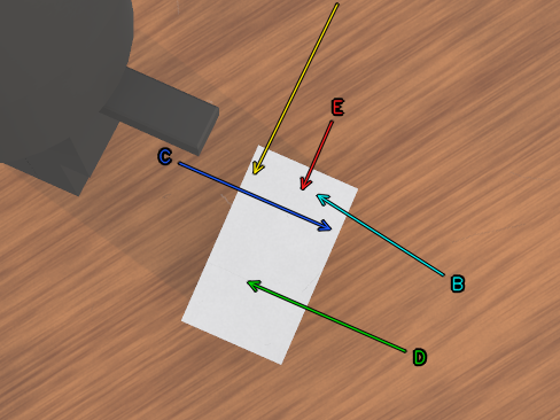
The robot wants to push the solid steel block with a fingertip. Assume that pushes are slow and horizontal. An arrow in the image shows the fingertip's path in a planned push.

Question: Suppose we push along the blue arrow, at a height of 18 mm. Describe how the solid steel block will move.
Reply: It slides, and turns clockwise by about 50° (seen from above).
